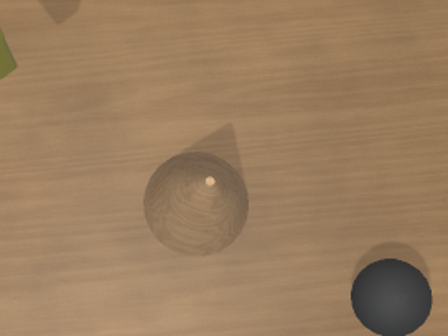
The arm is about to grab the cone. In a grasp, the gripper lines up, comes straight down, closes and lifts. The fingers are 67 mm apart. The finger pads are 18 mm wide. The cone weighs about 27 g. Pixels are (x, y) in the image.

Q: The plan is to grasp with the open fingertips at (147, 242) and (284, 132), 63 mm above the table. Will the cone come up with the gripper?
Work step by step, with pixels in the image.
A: Way in: clear.
The fingers overlap it by 8 mm from their tips.
Width at the pads: 7 mm
Once gripped, the pads press on it about 15° from head-on.
Weight: about 27 g
Center of mass: (199, 198), 0 mm horizontally from the middle of where it's gripped
The pads can hold that.
Answer: Yes
